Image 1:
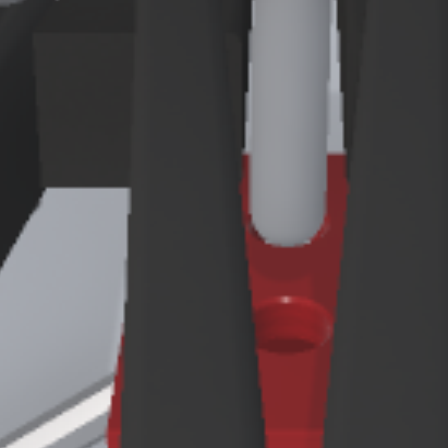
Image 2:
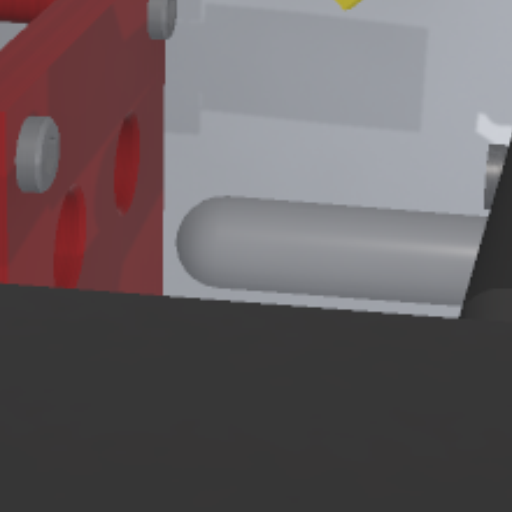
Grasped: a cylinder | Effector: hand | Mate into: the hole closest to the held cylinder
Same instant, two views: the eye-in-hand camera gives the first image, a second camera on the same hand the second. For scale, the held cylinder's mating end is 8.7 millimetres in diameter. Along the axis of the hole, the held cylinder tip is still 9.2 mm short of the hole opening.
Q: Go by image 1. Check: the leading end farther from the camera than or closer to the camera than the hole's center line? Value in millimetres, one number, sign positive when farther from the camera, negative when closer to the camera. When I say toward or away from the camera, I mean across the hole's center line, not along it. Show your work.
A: Image 1: leading end at [287, 240], hole at [286, 324]
Image 2: leading end at [177, 238], hole at [70, 243]
Let g be the gap along the axis, d the offset away from image 1's camera, and s the offset to the right in image 1
s ≈ 0.0 mm
In image 1 it looks 9.1 mm out along the axis: 0.81 g + 0.58 d = 9.1
In image 2 it looks 9.5 mm out along the axis: 0.97 g + 0.22 d + 0.1 s = 9.5
Solving: g = 9.1 mm, d = 2.9 mm
=> 2.9

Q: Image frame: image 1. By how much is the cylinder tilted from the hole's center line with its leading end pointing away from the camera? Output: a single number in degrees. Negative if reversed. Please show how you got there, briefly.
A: Leading end at [287, 240]
20 mm back along its center line: [290, 81]
If it were straight, that would be at [286, 83]
The difference has a component of 2.1 px farther from the camera
At about 4.24 px/mm, that's 2.1 / 4.24 = 0.5 mm
Its back end leans asin(0.5 / 20) = 1° that way, so its leading end points closer to the camera
=> -1

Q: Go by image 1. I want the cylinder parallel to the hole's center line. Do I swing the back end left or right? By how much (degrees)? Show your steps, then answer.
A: Leading end at [287, 240]
20 mm back along its center line: [290, 81]
If it were straight, that would be at [286, 83]
The difference has a component of 3.8 px right
At about 8.95 px/mm, that's 3.8 / 8.95 = 0.4 mm
Its back end leans asin(0.4 / 20) = 1° that way, so its leading end points left
=> left, 1°
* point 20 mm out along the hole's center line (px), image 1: [286, 170]
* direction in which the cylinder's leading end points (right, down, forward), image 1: [-0.02, 0.96, 0.29]
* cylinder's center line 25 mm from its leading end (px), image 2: [444, 259]
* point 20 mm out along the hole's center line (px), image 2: [289, 258]
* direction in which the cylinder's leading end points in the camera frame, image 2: [-0.99, -0.09, -0.08]
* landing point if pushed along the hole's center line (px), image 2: [79, 231]
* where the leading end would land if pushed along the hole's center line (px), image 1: [287, 309]
